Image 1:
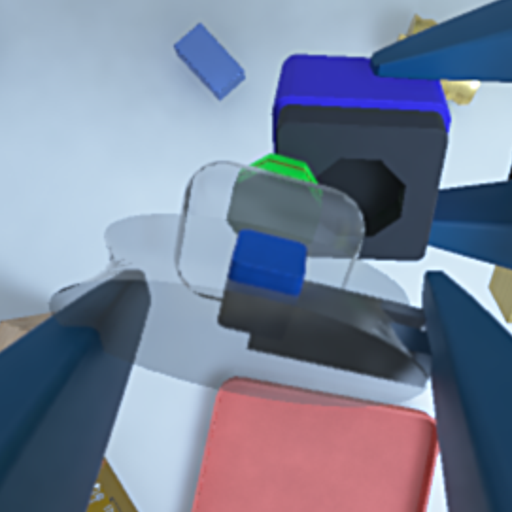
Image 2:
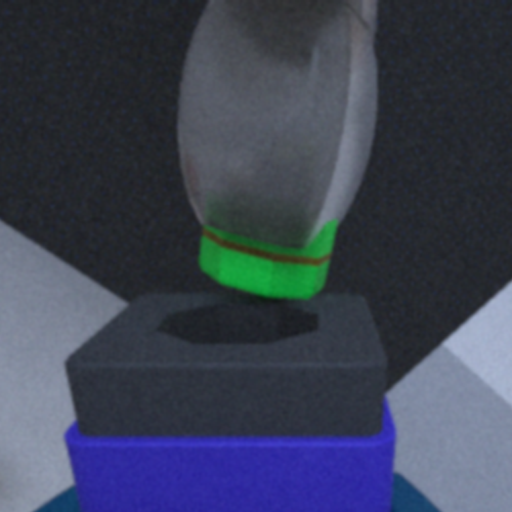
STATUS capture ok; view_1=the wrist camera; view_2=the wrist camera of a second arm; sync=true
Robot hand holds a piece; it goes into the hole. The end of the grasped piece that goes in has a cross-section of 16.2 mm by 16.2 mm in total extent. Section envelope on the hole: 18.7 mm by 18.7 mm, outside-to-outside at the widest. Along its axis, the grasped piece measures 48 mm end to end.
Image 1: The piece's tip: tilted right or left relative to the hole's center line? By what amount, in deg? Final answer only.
Left, 0.9°
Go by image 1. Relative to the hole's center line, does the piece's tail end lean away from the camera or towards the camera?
Towards
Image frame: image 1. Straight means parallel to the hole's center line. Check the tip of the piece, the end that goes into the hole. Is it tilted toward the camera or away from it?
Away from it
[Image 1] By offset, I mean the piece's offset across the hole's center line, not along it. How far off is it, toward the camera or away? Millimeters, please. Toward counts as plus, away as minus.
+1 mm
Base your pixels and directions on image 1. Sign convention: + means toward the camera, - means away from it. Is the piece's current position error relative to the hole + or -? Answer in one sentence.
The error is +.
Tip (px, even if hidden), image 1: (277, 194)
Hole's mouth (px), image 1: (357, 199)
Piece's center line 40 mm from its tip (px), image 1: (255, 309)
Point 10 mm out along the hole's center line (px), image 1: (357, 230)
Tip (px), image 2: (262, 280)
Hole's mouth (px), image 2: (240, 321)
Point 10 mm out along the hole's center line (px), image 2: (234, 230)
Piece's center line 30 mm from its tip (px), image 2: (305, 15)
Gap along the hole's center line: 2 mm
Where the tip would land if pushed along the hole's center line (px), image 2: (262, 293)
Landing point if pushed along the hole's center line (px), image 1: (278, 189)
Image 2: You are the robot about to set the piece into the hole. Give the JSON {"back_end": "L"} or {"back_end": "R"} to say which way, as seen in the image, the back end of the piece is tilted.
{"back_end": "R"}
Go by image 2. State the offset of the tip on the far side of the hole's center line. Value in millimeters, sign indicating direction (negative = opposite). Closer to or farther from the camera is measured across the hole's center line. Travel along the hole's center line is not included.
+15
